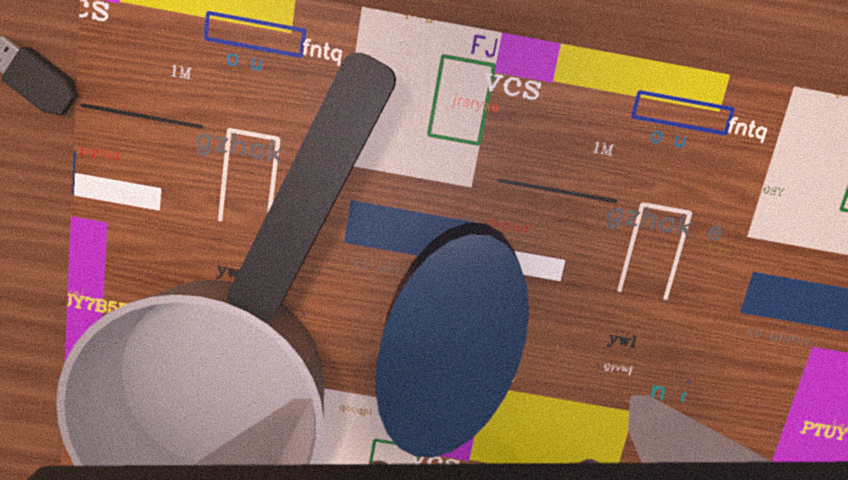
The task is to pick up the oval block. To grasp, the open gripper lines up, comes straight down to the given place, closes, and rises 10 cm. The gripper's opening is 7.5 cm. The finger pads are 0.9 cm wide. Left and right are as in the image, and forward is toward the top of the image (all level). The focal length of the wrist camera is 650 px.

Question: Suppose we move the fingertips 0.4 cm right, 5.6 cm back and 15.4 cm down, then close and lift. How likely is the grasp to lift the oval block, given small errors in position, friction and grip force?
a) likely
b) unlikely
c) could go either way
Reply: b
